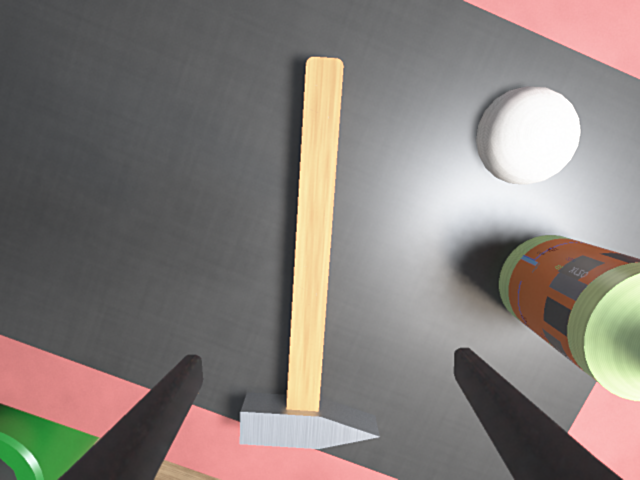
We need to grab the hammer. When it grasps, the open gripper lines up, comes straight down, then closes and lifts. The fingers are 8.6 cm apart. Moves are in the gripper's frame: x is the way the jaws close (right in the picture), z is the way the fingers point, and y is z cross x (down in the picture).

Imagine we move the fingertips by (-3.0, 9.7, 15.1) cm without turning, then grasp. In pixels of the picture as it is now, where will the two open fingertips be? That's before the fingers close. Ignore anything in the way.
(229, 392) and (345, 390)

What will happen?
It's held firmly, and lifts cleanly.

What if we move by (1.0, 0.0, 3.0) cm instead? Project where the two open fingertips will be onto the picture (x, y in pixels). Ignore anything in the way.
(248, 333) and (456, 327)

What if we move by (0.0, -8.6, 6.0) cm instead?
(225, 126) and (417, 119)

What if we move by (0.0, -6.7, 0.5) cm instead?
(190, 170) and (454, 162)

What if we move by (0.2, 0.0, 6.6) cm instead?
(244, 305) and (417, 300)

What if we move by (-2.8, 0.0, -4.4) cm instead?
(31, 462) and (392, 453)

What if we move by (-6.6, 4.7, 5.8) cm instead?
(111, 403) and (282, 399)

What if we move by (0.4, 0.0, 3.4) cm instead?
(234, 330) and (438, 325)

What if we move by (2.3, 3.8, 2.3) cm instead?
(281, 426) and (491, 421)
